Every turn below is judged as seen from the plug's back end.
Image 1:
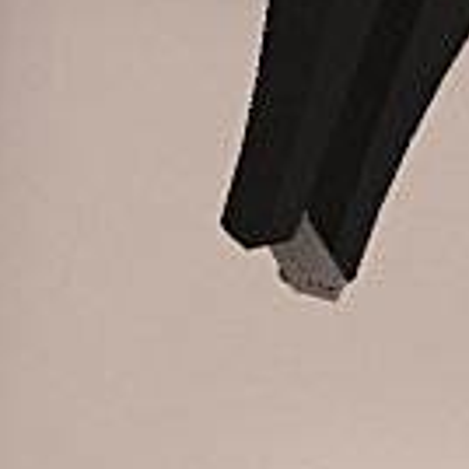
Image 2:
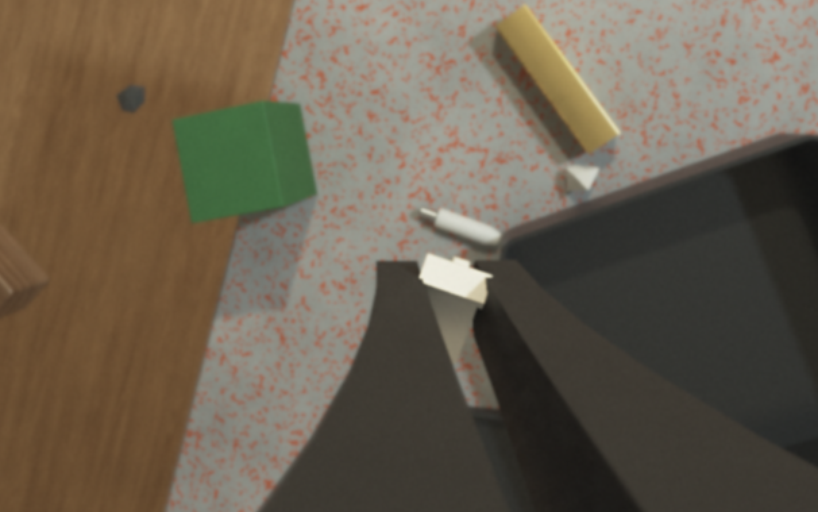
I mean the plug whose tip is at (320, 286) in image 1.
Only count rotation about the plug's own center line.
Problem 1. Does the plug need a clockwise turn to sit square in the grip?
No
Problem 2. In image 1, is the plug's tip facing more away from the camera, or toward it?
Toward
